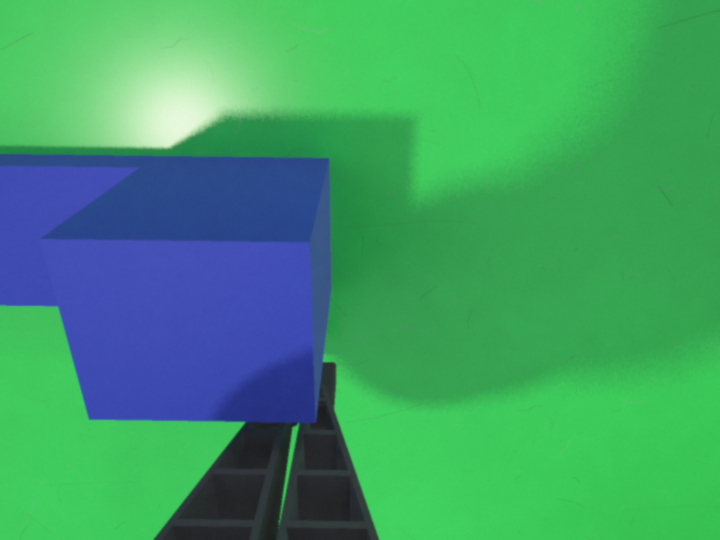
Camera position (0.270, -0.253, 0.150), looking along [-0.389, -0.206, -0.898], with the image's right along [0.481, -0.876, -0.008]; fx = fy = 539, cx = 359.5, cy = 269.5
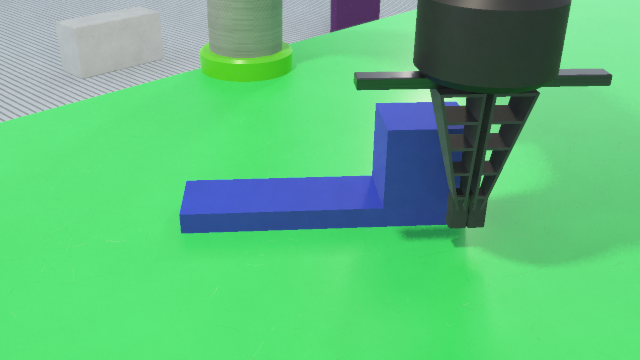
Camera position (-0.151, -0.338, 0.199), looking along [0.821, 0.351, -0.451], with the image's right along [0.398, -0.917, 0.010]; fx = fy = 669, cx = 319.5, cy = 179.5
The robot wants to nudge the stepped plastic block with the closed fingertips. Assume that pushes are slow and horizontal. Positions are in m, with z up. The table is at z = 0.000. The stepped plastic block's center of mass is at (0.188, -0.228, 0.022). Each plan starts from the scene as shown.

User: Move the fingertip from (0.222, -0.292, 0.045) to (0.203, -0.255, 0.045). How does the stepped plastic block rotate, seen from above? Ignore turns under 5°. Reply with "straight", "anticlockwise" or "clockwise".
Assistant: straight

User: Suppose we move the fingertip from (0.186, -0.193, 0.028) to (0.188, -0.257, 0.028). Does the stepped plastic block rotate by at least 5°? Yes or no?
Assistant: No

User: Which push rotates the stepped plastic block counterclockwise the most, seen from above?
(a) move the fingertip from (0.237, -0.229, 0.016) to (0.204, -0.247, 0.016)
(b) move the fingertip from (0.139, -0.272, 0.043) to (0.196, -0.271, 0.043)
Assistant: (b)

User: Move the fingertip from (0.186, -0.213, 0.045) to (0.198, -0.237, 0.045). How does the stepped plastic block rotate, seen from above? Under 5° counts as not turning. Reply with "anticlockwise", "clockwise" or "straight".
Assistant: straight

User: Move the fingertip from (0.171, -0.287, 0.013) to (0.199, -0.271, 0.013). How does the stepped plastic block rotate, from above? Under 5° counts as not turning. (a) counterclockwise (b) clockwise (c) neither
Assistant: a

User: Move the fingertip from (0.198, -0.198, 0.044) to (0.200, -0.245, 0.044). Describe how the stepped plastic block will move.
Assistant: It slides, and turns clockwise by about 10° (seen from above).
